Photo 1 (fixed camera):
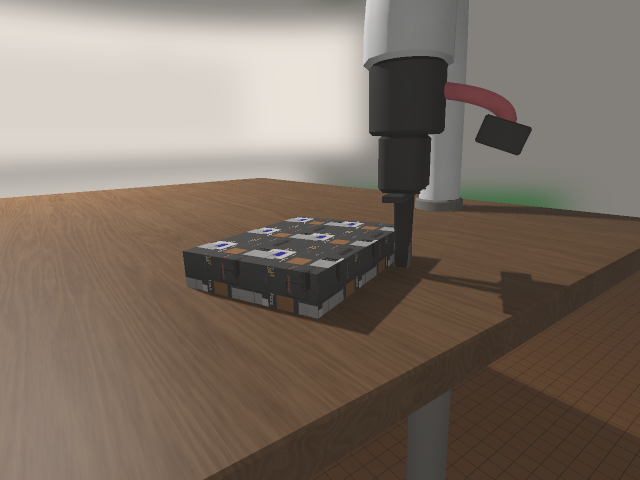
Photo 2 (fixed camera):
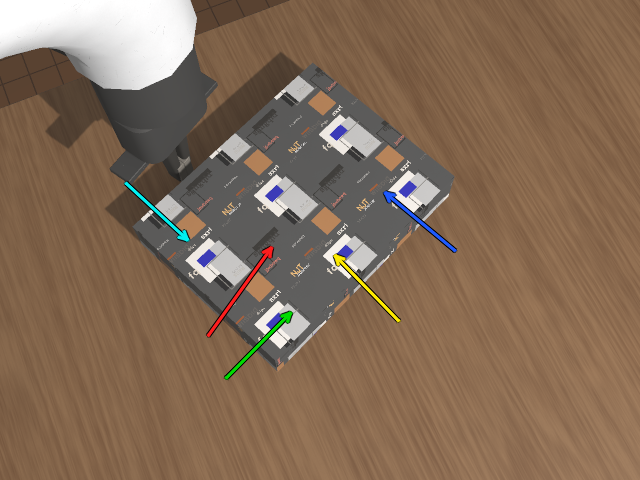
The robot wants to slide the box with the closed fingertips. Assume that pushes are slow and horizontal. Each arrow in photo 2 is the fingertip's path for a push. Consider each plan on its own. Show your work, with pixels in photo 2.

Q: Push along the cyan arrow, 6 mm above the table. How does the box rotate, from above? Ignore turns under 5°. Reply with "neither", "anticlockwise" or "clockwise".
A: Center of mass: (295, 210)
Path: (126, 183) to (187, 239)
Looking along the push, its line passes 70 mm right of the center of mass.
Pushing on the right turns it counterclockwise.
Answer: anticlockwise

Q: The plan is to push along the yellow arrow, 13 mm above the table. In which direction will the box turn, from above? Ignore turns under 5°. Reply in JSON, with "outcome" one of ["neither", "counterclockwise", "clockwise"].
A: Center of mass: (295, 210)
Path: (398, 320) to (335, 256)
Looking along the push, its line passes 1 mm left of the center of mass.
That leaves almost no lever to turn it.
Answer: {"outcome": "neither"}

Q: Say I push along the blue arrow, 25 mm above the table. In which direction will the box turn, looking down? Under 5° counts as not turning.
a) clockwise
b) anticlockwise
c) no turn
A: Center of mass: (295, 210)
Path: (454, 250) to (385, 193)
Looking along the push, its line passes 54 mm right of the center of mass.
Pushing on the right turns it counterclockwise.
Answer: b

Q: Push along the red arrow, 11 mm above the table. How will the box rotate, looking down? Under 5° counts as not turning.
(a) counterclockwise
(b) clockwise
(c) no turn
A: Center of mass: (295, 210)
Path: (208, 335) to (271, 248)
The line of the push goes through the center of mass.
That leaves almost no lever to turn it.
Answer: c
